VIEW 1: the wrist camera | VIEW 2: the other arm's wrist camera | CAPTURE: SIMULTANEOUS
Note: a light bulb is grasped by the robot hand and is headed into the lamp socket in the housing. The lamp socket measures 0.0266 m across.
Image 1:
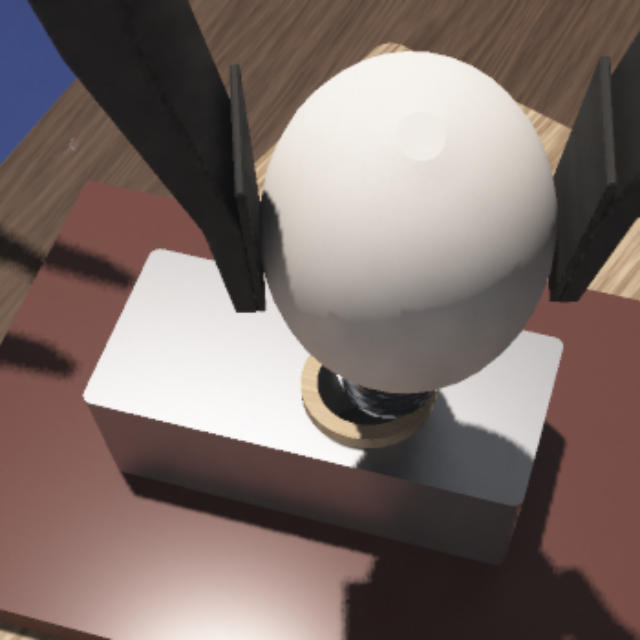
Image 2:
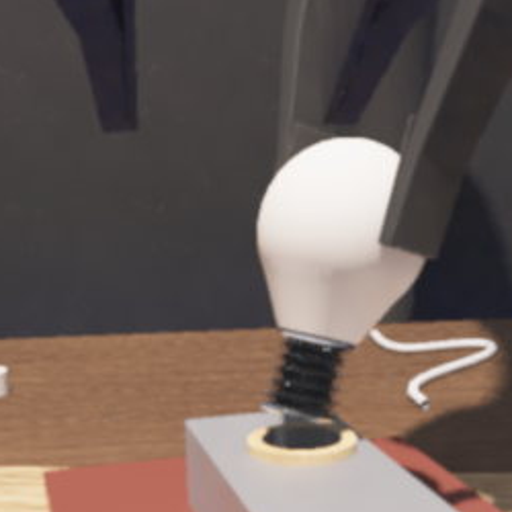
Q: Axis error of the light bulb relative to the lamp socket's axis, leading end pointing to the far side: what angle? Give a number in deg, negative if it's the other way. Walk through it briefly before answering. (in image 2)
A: If it were straight, the light bulb would be seen about 74° from end-on
It's seen about 86° from end-on
Its back end leans 86 - 74 = 12° to the far side, so its leading end points to the near side
=> -12

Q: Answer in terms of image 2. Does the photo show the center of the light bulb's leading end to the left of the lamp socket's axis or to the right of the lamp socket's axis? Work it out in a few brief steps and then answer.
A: Leading end at [297, 415], lamp socket at [301, 438]
Gap along the axis ≈ 6.1 mm
Pushed straight in, it lands at [297, 433]
Its miss has a component of 4.2 px left
Scale that way ≈ 3.08 px/mm
Offset = 4.2 / 3.08 = 1.4 mm
=> Left

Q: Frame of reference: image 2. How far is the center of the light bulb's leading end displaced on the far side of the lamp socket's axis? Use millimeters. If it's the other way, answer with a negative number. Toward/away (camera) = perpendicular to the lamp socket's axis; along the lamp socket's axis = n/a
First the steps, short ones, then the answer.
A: Image 2: leading end at [297, 415], lamp socket at [301, 438]
Image 1: leading end at [388, 370], lamp socket at [368, 381]
Let g be the gap along the axis, d the offset away from image 2's camera, and s the offset to the right in image 2
s ≈ -1.4 mm
In image 2 it looks 7.3 mm out along the axis: 0.96 g + 0.29 d = 7.3
In image 1 it looks 4.9 mm across the axis (right is positive): 0.84 d - 0.55 s = 4.9
Solving: g = 6.1 mm, d = 4.9 mm
=> 4.9

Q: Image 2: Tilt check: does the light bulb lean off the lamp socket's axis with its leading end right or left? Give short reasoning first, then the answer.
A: Leading end at [297, 415]
50 mm back along its center line: [336, 258]
If it were straight, that would be at [299, 255]
The difference has a component of 38.0 px right
At about 3.26 px/mm, that's 38.0 / 3.26 = 11.7 mm
Its back end leans asin(11.7 / 50) = 14° that way, so its leading end points left
=> Left
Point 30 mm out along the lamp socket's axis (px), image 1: [368, 289]
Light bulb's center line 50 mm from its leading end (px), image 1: [403, 260]
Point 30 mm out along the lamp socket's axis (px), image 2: [302, 345]
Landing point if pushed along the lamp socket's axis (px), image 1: [388, 386]
